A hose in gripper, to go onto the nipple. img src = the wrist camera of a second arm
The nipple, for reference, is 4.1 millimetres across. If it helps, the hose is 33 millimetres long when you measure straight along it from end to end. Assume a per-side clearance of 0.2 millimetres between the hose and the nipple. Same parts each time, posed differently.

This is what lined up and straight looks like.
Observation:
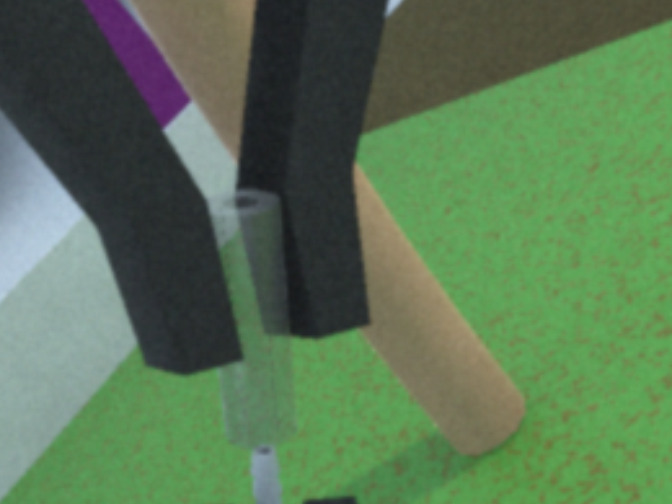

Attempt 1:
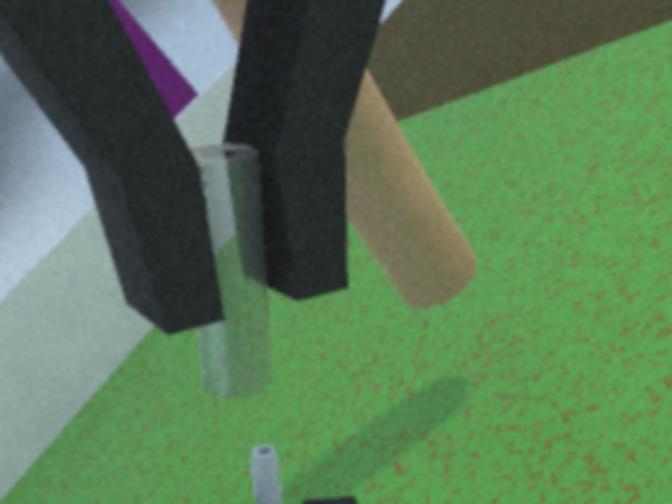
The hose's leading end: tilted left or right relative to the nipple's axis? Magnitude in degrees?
left, 1 deg
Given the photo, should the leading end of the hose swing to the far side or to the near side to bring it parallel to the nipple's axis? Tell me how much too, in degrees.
far side, 1 deg
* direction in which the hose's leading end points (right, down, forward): [0.03, 0.90, 0.44]

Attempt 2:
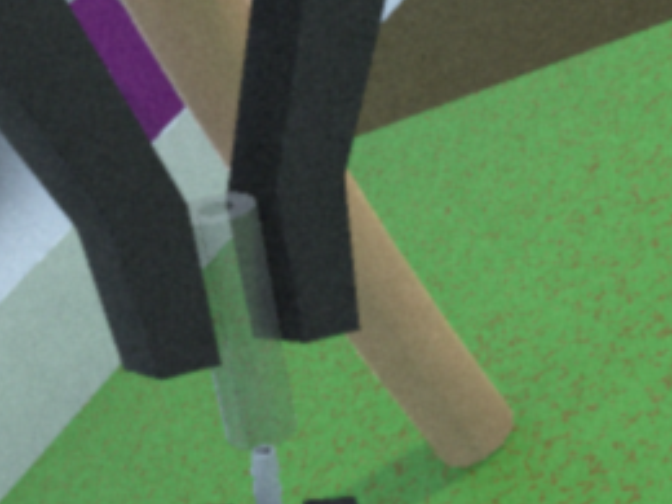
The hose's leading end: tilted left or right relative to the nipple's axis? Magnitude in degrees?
right, 5 deg
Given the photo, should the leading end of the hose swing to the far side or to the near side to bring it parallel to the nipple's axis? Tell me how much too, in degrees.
near side, 2 deg
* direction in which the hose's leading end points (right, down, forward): [0.15, 0.86, 0.48]
